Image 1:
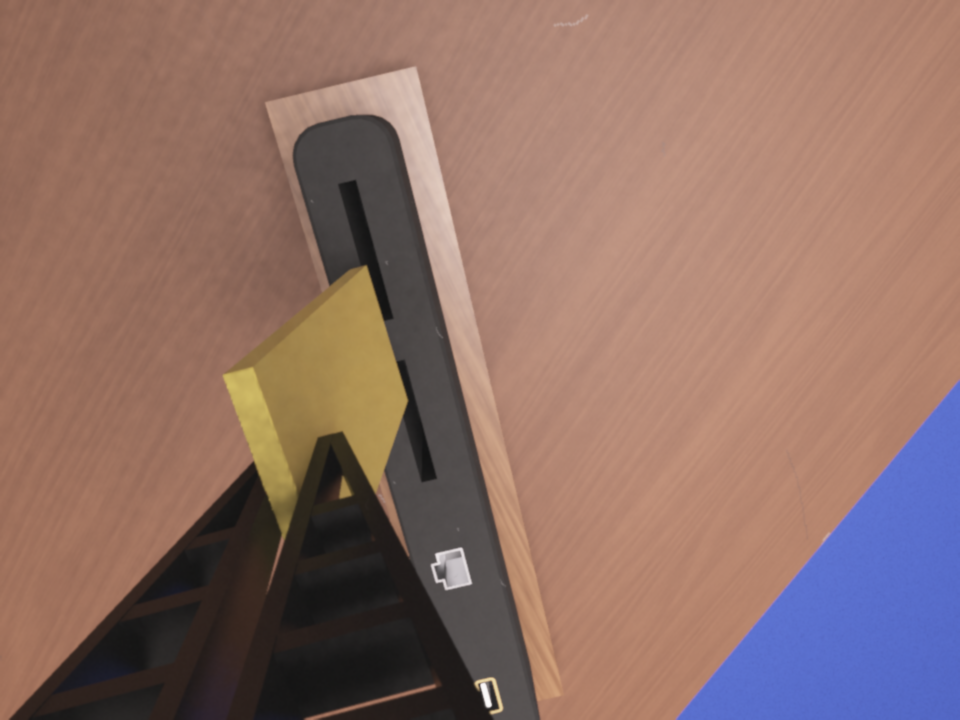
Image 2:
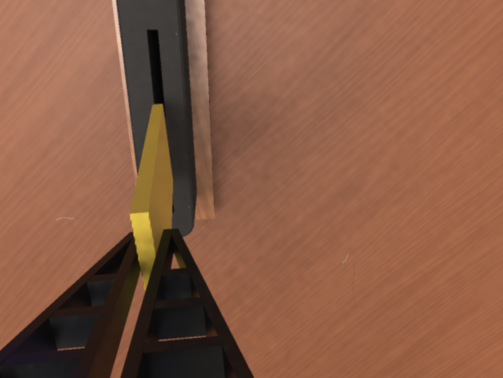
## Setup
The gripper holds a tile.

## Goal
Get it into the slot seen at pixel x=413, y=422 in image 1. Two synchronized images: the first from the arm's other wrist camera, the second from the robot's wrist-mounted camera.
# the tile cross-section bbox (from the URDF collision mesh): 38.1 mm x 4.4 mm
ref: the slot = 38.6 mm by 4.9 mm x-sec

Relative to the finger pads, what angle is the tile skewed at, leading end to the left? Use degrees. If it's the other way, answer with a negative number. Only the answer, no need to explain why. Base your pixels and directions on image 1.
-4.0
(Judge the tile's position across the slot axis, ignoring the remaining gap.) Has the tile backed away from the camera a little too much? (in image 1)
No
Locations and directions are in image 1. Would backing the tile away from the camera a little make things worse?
No
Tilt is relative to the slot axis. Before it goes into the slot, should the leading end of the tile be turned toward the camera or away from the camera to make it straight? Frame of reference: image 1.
toward
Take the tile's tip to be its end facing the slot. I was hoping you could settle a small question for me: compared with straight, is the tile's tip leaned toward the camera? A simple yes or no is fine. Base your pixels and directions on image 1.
No
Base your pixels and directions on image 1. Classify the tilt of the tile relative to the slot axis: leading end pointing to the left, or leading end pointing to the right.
right
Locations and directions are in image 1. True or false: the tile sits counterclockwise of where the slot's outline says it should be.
True.
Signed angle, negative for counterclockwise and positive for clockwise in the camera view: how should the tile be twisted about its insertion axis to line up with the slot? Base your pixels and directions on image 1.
2.1°
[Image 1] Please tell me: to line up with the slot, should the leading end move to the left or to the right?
right
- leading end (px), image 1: (379, 336)
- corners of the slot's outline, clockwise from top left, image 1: (387, 363), (404, 359), (437, 478), (421, 482)
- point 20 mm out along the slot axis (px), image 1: (411, 452)
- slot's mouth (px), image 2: (156, 75)
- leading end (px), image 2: (163, 144)
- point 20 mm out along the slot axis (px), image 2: (150, 82)
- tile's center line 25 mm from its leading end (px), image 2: (161, 166)
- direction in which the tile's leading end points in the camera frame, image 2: [-0.15, -0.44, 0.88]
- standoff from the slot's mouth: 9.4 mm
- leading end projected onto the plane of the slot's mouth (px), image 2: (165, 138)
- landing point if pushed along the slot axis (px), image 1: (381, 326)
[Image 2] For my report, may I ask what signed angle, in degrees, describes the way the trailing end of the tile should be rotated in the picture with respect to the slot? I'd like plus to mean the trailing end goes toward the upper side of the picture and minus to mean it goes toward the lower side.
+3.4°
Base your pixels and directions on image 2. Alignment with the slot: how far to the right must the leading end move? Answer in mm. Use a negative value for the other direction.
-1.6
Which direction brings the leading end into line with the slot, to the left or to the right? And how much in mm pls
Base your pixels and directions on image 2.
1.6 mm left
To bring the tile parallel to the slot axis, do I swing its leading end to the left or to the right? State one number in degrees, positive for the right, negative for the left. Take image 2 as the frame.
3.9
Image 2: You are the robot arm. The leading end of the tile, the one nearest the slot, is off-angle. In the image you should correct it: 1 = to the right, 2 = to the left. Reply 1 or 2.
1
